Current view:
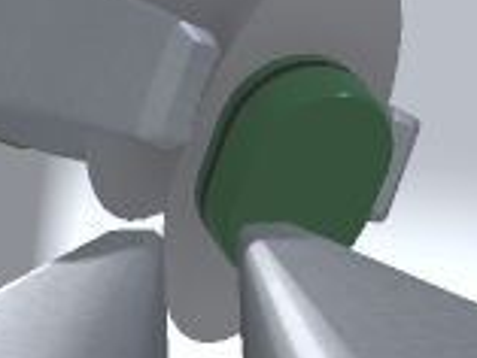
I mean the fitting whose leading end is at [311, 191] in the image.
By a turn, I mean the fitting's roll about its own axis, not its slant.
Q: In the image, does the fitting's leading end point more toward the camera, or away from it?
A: toward
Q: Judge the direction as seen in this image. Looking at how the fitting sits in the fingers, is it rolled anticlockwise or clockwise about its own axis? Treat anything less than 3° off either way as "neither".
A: anticlockwise
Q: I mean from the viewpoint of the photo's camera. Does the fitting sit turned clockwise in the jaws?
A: no
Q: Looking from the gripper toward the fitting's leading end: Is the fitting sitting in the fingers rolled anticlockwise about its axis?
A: no
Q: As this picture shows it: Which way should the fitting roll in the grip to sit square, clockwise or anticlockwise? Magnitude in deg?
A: 12.9° clockwise
